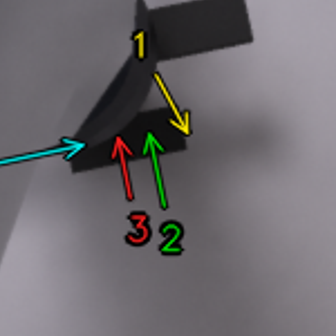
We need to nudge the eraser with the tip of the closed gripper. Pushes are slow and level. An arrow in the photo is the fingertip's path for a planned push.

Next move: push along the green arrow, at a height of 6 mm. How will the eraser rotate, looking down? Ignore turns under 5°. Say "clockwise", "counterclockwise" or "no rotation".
counterclockwise
